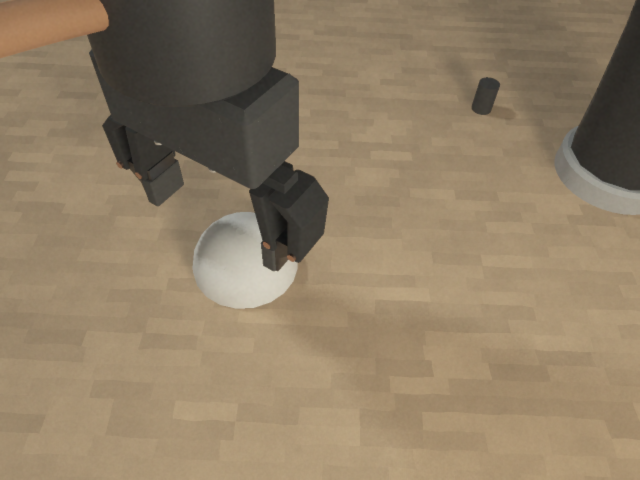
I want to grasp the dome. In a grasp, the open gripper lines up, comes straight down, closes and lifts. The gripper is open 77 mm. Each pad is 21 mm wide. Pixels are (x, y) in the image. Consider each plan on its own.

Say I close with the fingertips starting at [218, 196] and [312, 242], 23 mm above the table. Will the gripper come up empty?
Yes

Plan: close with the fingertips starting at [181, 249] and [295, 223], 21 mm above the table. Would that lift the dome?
No.
